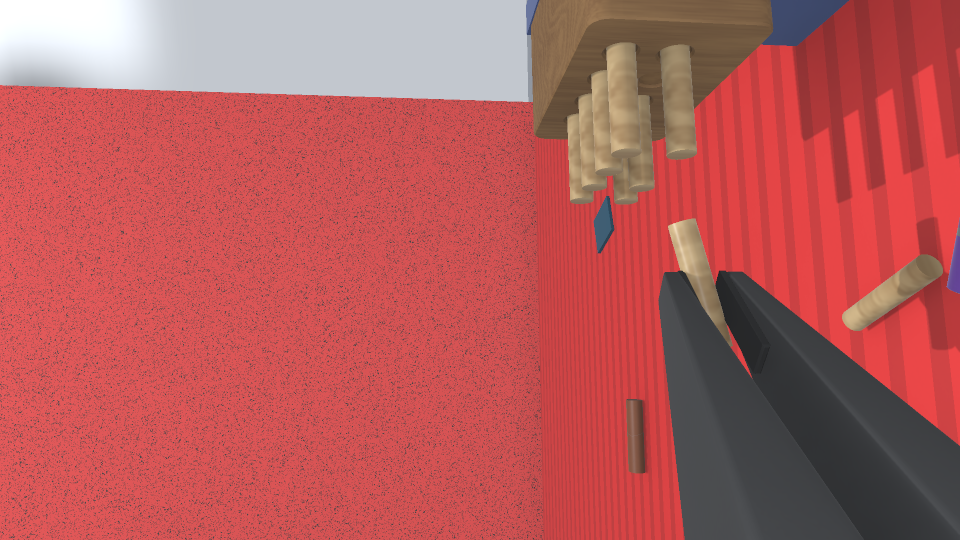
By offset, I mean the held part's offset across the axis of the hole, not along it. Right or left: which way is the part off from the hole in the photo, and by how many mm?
Right, 4.0 mm
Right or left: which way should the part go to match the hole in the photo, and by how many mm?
Left, 4.0 mm
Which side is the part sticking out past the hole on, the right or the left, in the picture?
right
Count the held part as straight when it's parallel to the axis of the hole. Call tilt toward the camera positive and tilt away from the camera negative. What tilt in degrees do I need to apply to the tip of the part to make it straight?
-5°
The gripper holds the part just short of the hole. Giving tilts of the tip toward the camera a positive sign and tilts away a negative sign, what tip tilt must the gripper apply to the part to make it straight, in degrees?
-5°
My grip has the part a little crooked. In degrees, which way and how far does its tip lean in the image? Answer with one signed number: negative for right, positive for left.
12°
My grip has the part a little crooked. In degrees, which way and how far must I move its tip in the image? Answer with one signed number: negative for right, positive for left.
-12°
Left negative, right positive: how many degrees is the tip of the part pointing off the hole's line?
-12°
